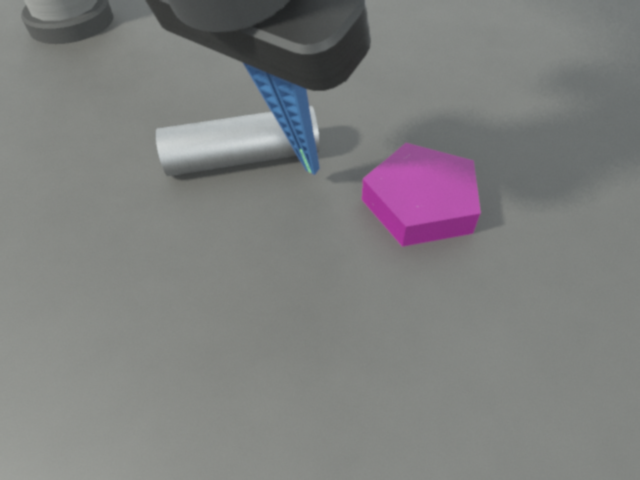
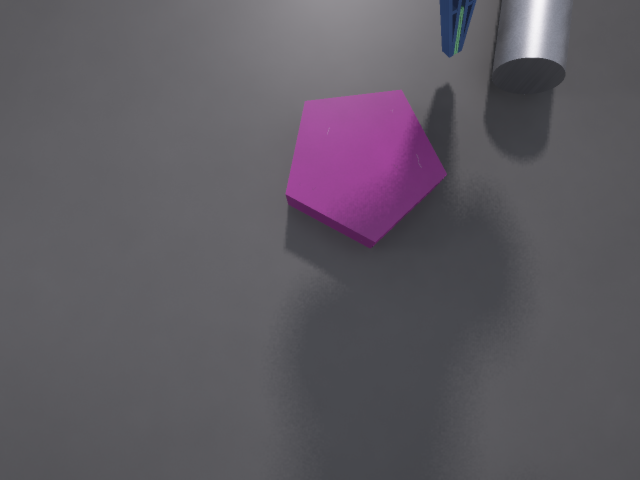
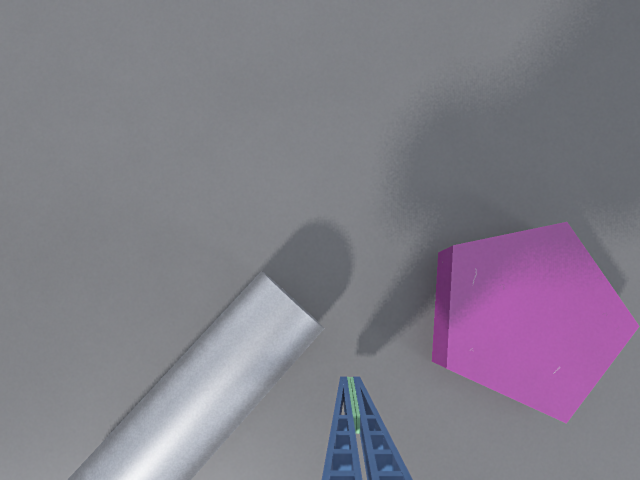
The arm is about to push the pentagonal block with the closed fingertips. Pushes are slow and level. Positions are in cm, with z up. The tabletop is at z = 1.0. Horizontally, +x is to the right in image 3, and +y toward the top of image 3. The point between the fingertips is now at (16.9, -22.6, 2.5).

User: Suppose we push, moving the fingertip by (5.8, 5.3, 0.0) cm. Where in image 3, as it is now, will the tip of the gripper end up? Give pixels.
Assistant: (479, 258)

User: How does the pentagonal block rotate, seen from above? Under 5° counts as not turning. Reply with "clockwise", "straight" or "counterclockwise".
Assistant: clockwise

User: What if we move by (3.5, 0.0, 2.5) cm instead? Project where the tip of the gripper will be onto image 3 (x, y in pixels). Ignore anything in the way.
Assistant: (454, 397)
